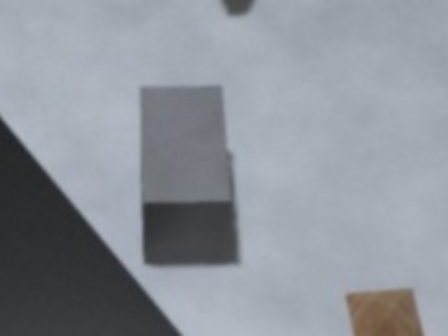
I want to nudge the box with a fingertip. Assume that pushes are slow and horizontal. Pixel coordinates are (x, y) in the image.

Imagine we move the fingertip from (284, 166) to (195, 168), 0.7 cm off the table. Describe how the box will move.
It slides, and turns counterclockwise by about 25° (seen from above).
